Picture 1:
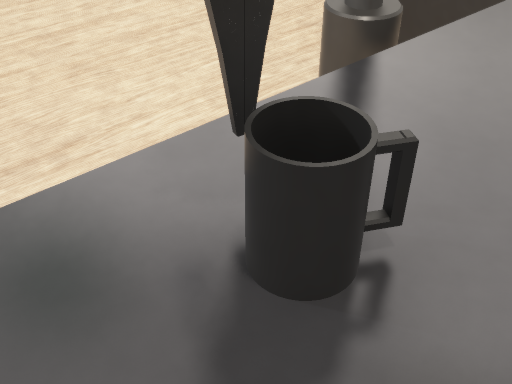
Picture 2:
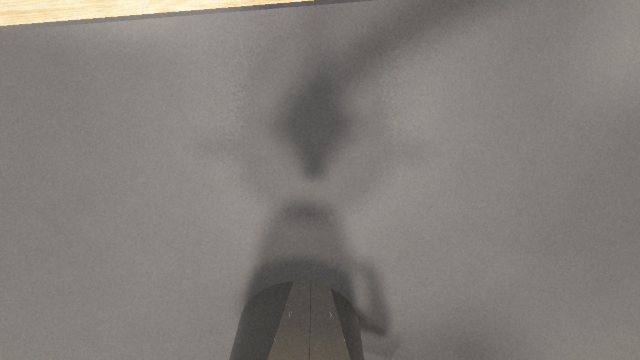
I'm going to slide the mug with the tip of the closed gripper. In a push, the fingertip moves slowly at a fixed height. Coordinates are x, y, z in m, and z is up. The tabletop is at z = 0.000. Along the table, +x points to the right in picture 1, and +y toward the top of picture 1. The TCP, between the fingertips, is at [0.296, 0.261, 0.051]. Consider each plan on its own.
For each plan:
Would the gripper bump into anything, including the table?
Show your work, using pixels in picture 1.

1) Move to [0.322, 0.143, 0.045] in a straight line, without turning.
Path of the gripper's tip: [242, 133] to [287, 263]
Height above the table: 0.051 m to 0.045 m
After 0.043 m, a finger hits the mug at [277, 99].
Answer: Yes

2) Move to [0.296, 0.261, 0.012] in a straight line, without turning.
Path of the gripper's tip: [242, 133] to [243, 179]
Height above the table: 0.051 m to 0.012 m
Nothing is in the way.
Answer: No

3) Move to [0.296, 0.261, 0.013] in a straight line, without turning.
Path of the gripper's tip: [242, 133] to [243, 178]
Height above the table: 0.051 m to 0.013 m
Nothing is in the way.
Answer: No

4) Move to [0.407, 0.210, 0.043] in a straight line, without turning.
Path of the gripper's tip: [242, 133] to [420, 189]
Height above the table: 0.051 m to 0.043 m
After 0.052 m, a finger hits the mug at [304, 96].
Answer: Yes

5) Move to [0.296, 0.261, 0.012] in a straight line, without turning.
Path of the gripper's tip: [242, 133] to [243, 179]
Height above the table: 0.051 m to 0.012 m
Nothing is in the way.
Answer: No
